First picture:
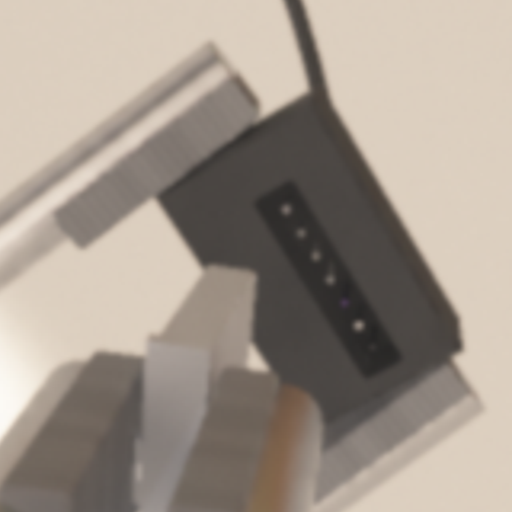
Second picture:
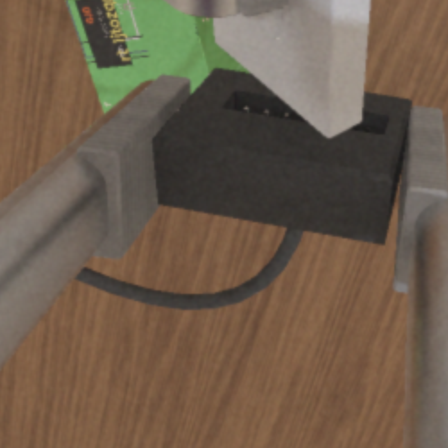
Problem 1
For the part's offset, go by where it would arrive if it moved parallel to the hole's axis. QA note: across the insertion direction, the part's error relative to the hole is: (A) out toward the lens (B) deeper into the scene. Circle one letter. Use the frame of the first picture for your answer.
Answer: B
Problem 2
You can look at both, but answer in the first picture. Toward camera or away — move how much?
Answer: 12 mm toward the camera.
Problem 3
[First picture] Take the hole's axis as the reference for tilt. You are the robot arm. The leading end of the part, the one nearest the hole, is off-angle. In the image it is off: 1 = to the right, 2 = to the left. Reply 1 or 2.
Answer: 1
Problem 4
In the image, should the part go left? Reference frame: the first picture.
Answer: No
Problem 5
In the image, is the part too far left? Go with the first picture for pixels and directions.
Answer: Yes
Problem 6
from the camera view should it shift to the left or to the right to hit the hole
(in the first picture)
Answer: to the right
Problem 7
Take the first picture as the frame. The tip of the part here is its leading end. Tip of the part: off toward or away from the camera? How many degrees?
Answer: Toward, 4°
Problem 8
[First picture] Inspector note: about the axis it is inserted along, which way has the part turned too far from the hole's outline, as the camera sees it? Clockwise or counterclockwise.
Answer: clockwise
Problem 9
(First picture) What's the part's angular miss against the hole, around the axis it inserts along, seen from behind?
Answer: 37 degrees clockwise
